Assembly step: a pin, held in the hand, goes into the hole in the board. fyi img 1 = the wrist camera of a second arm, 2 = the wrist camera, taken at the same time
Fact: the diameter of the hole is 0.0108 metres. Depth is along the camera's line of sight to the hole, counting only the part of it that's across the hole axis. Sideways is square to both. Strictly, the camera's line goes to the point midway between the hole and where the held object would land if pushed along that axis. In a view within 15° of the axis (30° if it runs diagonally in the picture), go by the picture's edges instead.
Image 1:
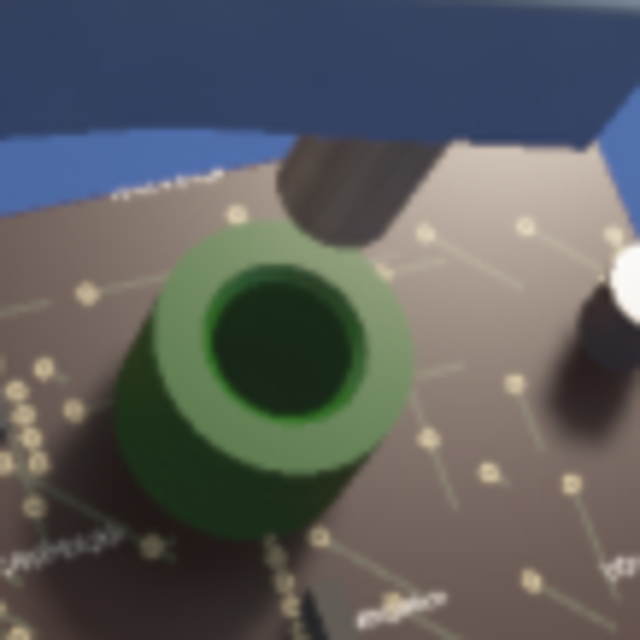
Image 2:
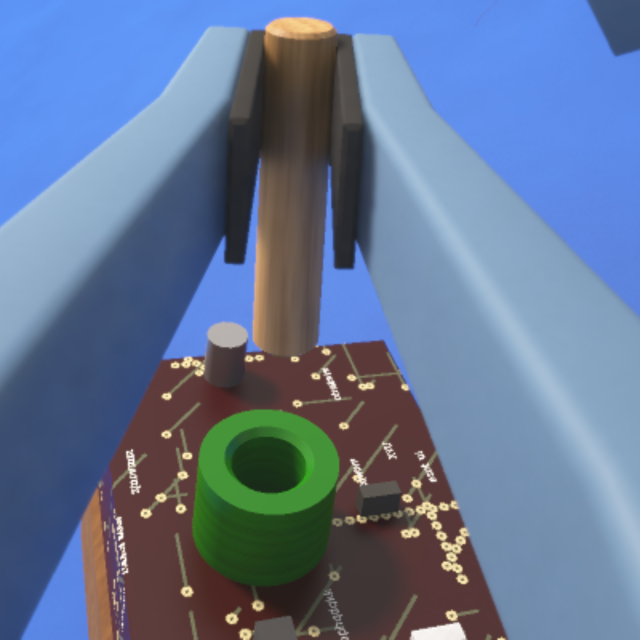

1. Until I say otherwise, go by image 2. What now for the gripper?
Swing the pin's back end 4° to the right and 5° toward the viewer, pivoting on its tip. Shift the pin 0.0032 m away from the viewer. Then guide it straight in.
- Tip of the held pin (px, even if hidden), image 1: (333, 197)
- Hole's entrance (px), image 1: (286, 342)
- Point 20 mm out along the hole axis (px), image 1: (368, 215)
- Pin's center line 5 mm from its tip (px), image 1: (360, 158)
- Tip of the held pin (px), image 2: (285, 341)
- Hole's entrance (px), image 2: (269, 458)
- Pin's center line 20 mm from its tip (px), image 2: (292, 199)
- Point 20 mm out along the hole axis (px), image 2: (284, 339)
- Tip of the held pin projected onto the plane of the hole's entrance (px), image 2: (268, 476)
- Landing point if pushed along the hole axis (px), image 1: (243, 341)
